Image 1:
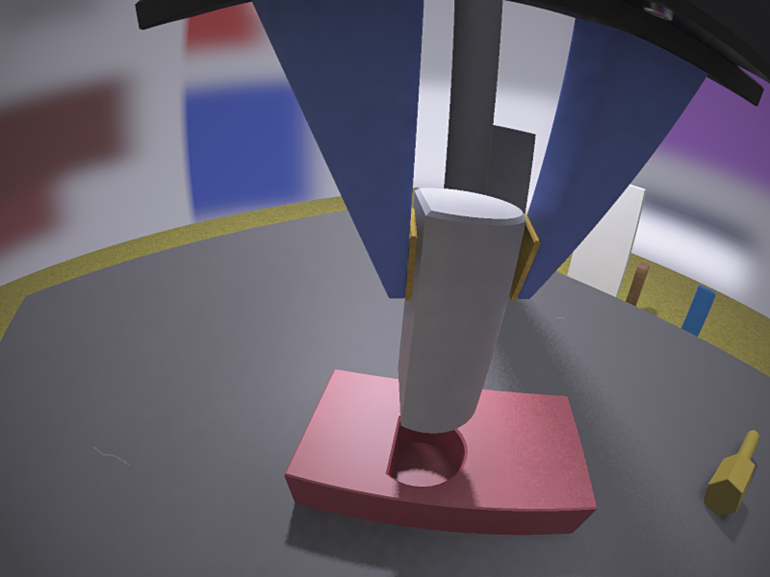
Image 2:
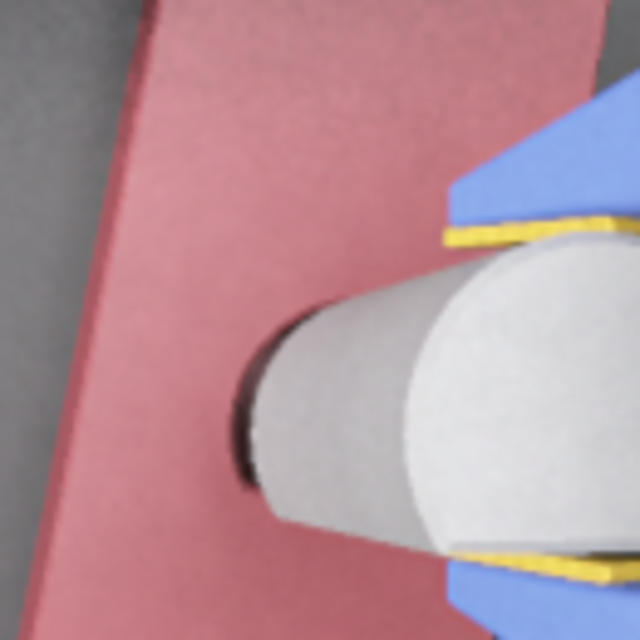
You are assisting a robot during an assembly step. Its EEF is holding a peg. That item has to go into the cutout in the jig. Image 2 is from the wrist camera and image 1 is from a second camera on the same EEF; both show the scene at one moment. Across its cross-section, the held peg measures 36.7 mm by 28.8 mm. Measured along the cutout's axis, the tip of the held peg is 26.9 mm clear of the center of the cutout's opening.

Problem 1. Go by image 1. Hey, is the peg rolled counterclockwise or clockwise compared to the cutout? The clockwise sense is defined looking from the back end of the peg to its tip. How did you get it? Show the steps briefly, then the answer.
Across its tip, its midline runs from (391, 395) to (462, 396)
Matched to the cutout, that would run from (392, 390) to (462, 401)
So it's rolled about 11° counterclockwise
=> counterclockwise
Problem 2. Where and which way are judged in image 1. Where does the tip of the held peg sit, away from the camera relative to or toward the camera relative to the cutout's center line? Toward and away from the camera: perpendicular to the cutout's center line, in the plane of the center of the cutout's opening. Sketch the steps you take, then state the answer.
Image 1: tip at (427, 396), cutout at (420, 447)
Image 2: tip at (388, 434), cutout at (361, 431)
Let g be the gap along the axis, d the offset away from image 1's camera, and s the offset to the right in image 1
s ≈ -0.5 mm
In image 1 it looks 18.9 mm out along the axis: 0.6 g + 0.8 d = 18.9
In image 2 it looks 3.6 mm out along the axis: 0.26 g - 0.96 d + 0.1 s = 3.6
Solving: g = 26.9 mm, d = 3.5 mm
=> away
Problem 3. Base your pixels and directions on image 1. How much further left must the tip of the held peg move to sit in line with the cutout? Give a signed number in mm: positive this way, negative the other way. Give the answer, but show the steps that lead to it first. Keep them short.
Tip at (427, 396), cutout at (420, 447)
Gap along the axis ≈ 26.9 mm
Pushed straight in, it lands at (420, 440)
Its miss has a component of 1.1 px left
Scale that way ≈ 2.41 px/mm
Offset = 1.1 / 2.41 = 0.5 mm
=> -0.5
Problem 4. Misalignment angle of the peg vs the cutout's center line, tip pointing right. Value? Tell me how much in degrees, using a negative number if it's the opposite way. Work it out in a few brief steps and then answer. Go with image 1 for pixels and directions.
Tip at (427, 396)
50 mm back along its center line: (449, 270)
If it were straight, that would be at (444, 269)
The difference has a component of 4.9 px right
At about 3.5 px/mm, that's 4.9 / 3.5 = 1.4 mm
Its back end leans asin(1.4 / 50) = 2° that way, so its tip points left
=> -2
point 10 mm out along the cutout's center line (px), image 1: (423, 432)
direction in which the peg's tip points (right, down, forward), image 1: [-0.07, 0.88, 0.48]
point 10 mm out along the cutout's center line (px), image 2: (379, 432)
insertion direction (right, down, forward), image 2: [-0.19, 0.02, 0.98]
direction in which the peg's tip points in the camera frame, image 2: [-0.19, 0.05, 0.98]
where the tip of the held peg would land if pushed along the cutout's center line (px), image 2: (338, 429)
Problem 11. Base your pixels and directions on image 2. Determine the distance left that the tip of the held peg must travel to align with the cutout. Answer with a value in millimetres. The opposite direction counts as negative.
-3.4
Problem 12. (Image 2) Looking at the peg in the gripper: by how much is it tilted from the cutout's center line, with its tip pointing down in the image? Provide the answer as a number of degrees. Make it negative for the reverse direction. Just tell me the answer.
2
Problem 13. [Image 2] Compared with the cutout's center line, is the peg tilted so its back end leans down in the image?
no
